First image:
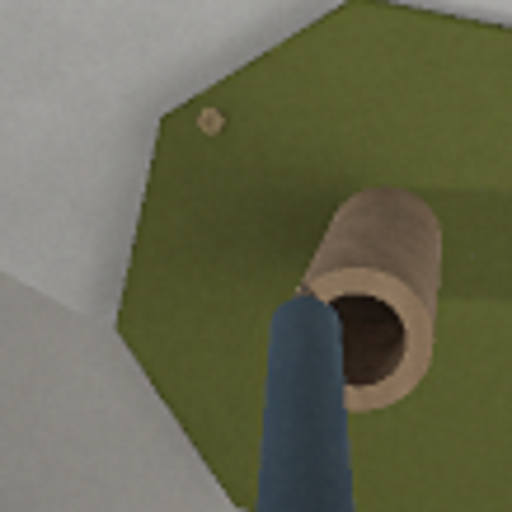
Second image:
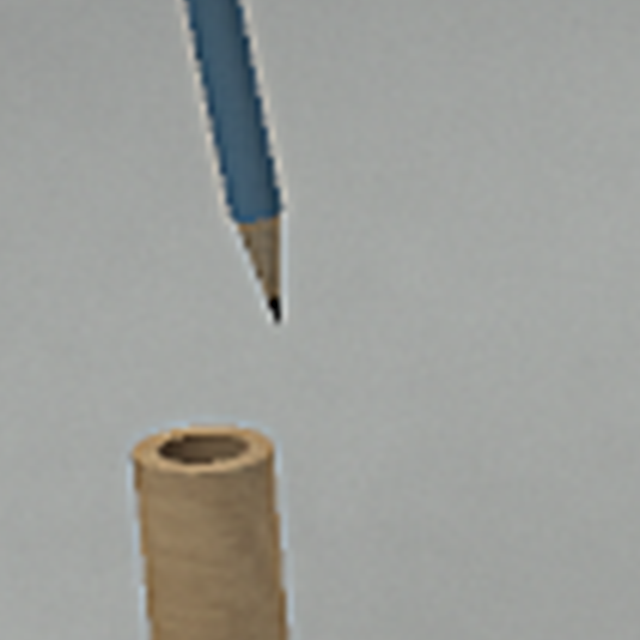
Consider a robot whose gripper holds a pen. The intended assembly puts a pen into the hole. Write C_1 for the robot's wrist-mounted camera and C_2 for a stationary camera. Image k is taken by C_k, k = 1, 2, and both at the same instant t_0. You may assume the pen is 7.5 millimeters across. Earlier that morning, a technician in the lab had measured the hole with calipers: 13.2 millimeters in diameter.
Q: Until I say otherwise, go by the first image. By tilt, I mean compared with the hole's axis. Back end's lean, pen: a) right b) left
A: a
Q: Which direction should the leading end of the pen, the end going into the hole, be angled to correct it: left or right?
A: right
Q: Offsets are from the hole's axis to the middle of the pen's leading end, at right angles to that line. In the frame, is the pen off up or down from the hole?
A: up
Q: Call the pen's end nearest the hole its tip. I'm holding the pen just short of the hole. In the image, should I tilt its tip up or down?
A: Down
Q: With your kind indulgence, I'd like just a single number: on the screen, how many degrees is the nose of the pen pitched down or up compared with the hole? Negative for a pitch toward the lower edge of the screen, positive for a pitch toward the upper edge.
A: +4°
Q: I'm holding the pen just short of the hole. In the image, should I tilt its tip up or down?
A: Down
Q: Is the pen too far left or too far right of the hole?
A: left
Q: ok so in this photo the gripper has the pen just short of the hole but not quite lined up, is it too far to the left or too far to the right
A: too far to the left
